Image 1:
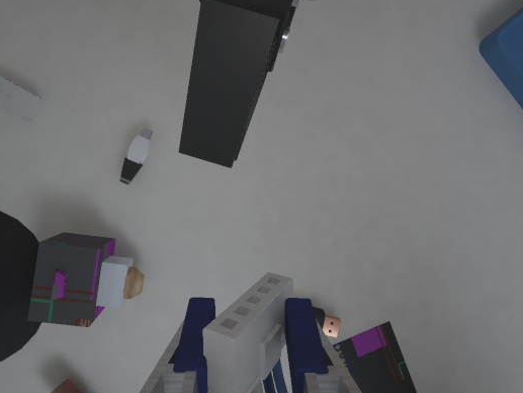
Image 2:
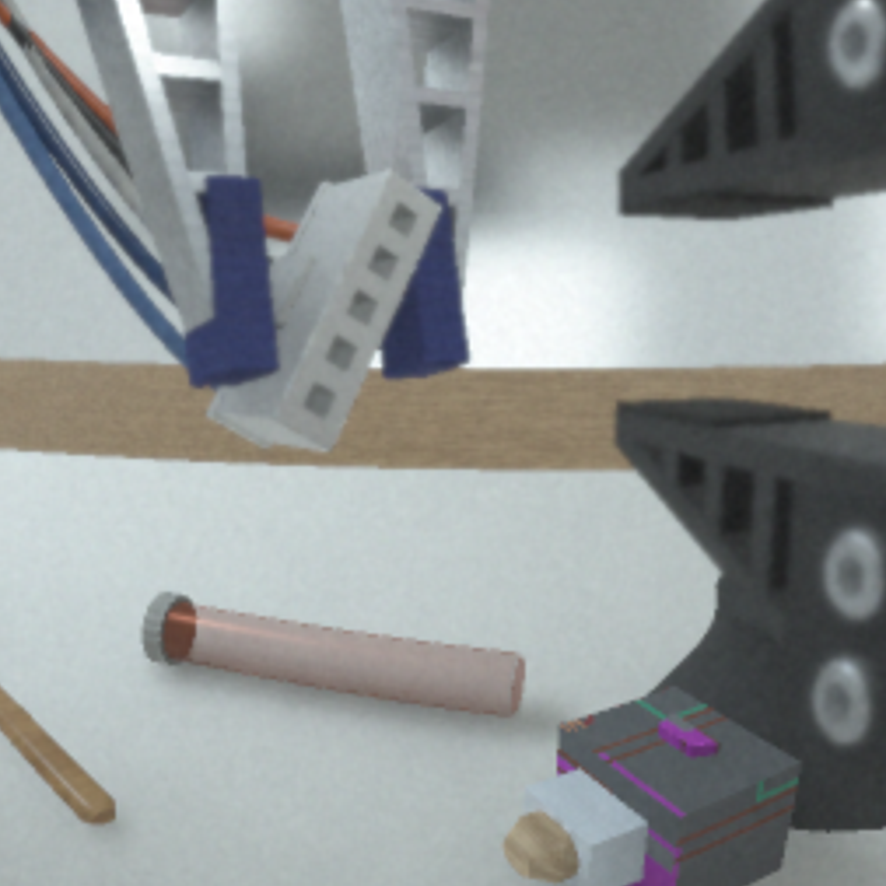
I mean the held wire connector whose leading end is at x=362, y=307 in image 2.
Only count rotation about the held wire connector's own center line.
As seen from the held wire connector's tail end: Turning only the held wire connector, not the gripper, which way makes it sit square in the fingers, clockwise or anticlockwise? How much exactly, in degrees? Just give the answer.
Clockwise, 30°
